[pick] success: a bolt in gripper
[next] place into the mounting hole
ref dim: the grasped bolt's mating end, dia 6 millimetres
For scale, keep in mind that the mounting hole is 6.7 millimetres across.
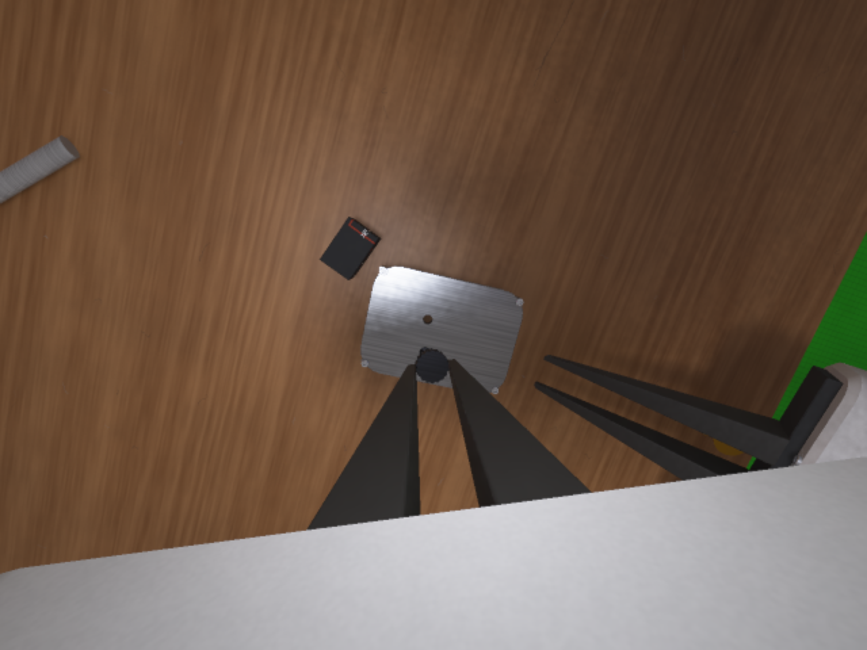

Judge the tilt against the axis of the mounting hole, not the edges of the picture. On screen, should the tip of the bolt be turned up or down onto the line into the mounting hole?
up
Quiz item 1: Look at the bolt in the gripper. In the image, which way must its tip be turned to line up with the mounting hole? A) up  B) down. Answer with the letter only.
A
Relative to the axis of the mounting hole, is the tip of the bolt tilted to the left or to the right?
left
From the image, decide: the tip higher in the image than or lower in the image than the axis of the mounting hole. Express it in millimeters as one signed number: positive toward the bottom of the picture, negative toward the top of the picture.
4.4
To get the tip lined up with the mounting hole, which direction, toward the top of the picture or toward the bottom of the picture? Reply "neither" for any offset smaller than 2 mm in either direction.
up
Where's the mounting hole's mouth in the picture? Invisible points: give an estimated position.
x=427, y=319
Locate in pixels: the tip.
x=424, y=352
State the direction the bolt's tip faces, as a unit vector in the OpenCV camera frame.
[-0.11, -0.10, 0.99]
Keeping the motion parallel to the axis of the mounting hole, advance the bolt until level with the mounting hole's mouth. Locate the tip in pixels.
x=422, y=325
